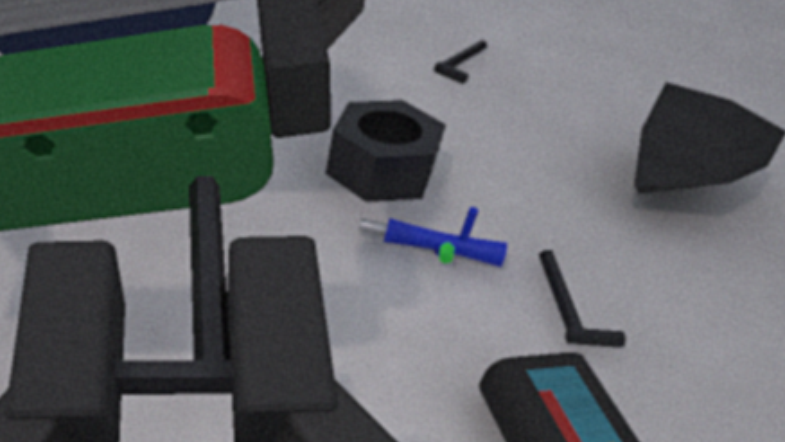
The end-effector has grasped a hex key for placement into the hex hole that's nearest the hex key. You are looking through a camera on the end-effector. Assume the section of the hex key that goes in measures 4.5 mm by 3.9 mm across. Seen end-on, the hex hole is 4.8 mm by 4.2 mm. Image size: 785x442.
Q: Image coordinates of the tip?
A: [204, 184]
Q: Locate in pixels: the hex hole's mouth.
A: [201, 125]
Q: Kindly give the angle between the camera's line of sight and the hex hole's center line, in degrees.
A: 41°
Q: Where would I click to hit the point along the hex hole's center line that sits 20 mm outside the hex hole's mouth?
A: [203, 227]
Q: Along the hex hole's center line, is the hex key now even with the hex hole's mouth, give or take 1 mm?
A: No
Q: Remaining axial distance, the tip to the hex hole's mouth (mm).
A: 10 mm
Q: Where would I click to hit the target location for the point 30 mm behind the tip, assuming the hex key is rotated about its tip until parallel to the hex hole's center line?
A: [209, 366]
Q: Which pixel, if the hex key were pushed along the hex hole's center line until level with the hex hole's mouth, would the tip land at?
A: [202, 137]
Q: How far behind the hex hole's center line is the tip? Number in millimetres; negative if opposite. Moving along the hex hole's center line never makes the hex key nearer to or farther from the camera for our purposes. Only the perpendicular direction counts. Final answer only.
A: +2
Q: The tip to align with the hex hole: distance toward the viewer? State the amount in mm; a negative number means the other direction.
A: +2
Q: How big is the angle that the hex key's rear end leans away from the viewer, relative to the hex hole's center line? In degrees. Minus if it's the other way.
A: -1
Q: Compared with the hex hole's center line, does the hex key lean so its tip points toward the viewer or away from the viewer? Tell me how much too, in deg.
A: Away, 1°
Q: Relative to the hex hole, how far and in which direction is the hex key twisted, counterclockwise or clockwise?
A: It's twisted 12° clockwise.
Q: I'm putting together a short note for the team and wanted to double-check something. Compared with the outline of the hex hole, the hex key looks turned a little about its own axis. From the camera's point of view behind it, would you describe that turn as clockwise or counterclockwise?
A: Clockwise
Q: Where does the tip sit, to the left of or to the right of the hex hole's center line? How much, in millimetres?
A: 0 mm
